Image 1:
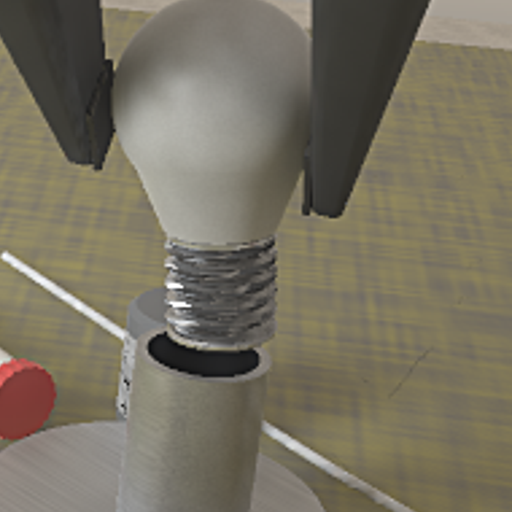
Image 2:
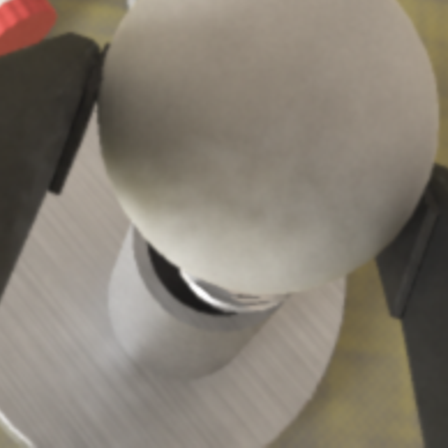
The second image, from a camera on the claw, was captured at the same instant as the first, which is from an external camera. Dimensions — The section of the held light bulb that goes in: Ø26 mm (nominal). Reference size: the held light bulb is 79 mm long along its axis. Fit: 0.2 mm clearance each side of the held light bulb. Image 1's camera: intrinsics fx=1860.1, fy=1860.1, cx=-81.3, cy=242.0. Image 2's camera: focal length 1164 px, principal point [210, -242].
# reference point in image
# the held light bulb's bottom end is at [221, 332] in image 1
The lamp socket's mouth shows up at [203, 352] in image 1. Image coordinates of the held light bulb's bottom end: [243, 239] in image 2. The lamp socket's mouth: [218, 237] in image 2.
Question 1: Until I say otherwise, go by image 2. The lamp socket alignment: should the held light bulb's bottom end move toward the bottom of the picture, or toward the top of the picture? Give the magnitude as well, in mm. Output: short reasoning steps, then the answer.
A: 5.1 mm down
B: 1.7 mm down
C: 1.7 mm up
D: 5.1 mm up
Leading end at [243, 239], lamp socket at [218, 237]
Gap along the axis ≈ 6.2 mm
Pushed straight in, it lands at [237, 248]
Its miss has a component of 10.0 px toward the bottom of the picture
Scale that way ≈ 5.73 px/mm
Offset = 10.0 / 5.73 = 1.7 mm
Answer: C

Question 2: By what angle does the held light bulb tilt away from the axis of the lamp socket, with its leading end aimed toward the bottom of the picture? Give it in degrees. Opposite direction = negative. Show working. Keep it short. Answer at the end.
Leading end at [243, 239]
50 mm back along its center line: [263, 124]
If it were straight, that would be at [307, 141]
The difference has a component of 15.8 px toward the top of the picture
At about 6.83 px/mm, that's 15.8 / 6.83 = 2.3 mm
Its top leans asin(2.3 / 50) = 3° that way, so its leading end points toward the bottom of the picture
Answer: 3

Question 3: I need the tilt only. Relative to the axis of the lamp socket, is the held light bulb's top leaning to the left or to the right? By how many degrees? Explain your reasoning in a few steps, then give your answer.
Leading end at [243, 239]
50 mm back along its center line: [263, 124]
If it were straight, that would be at [307, 141]
The difference has a component of 43.0 px to the left
At about 6.8 px/mm, that's 43.0 / 6.8 = 6.3 mm
Its top leans asin(6.3 / 50) = 7° that way, so its leading end points to the right
Answer: 7 degrees left

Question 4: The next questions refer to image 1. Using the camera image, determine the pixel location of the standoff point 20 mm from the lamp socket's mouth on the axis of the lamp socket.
[213, 273]

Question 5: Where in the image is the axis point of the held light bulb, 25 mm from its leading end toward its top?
[220, 230]

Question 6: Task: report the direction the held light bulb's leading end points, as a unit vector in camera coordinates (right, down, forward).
[0.06, 0.95, 0.32]

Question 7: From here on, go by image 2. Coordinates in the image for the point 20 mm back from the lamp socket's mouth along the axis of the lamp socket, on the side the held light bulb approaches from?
[238, 204]

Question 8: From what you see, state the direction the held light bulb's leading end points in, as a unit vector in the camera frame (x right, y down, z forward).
[-0.04, 0.65, 0.76]

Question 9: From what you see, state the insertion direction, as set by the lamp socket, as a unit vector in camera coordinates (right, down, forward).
[-0.16, 0.60, 0.78]

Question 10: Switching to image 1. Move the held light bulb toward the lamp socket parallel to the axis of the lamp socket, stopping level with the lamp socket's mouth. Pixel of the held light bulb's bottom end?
[218, 357]

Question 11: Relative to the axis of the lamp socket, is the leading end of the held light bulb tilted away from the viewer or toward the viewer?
toward

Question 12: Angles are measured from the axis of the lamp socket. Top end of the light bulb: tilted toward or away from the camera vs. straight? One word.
away
